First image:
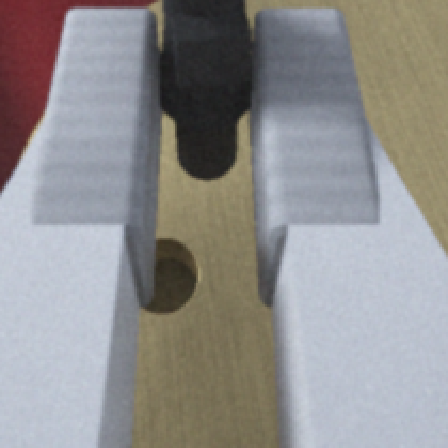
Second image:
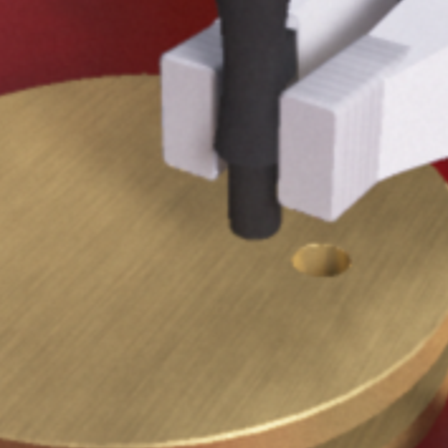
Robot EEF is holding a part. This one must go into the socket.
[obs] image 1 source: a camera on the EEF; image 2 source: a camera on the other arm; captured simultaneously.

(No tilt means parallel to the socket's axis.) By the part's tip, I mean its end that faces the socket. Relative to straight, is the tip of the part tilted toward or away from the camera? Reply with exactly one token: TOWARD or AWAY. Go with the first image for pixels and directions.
TOWARD

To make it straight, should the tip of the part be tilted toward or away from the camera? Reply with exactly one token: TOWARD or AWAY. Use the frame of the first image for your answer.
AWAY

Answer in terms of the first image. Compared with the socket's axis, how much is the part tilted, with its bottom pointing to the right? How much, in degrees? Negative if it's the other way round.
0

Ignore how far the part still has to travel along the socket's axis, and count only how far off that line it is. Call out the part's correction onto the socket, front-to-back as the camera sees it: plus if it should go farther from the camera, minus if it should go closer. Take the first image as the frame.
-10.2 mm

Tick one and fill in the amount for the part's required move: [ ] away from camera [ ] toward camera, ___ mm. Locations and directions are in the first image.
Toward camera, 10.2 mm
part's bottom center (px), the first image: (207, 153)
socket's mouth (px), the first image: (163, 274)
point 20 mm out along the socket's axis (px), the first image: (154, 202)
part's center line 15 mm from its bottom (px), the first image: (205, 80)
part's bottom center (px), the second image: (255, 225)
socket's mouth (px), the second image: (322, 260)
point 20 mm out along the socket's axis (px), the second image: (326, 148)
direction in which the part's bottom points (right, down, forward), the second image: [-0.02, 0.83, 0.56]
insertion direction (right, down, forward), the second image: [-0.03, 0.85, 0.52]
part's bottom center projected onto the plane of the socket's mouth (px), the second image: (254, 282)
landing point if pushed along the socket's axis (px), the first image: (207, 191)

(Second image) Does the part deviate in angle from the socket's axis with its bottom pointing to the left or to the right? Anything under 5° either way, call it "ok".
ok
